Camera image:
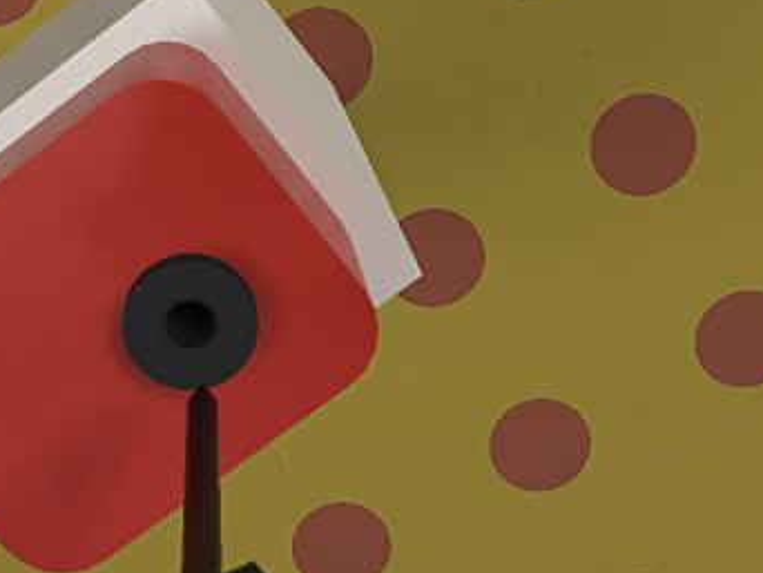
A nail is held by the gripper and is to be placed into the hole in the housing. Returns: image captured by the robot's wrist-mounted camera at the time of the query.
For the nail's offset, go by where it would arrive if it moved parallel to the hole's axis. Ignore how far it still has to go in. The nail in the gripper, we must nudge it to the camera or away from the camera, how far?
To the camera, 1.1 mm.

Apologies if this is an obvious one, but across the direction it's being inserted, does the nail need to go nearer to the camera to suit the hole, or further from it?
nearer

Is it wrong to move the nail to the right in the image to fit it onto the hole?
Yes

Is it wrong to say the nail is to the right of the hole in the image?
No

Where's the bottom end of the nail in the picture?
(202, 386)

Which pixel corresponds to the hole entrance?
(190, 327)

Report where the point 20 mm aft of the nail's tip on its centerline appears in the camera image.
(202, 492)

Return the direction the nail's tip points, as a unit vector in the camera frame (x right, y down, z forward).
[0.02, -0.20, 0.98]

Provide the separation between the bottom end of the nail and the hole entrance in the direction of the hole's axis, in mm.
11.9

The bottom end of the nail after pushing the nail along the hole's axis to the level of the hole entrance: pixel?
(203, 337)
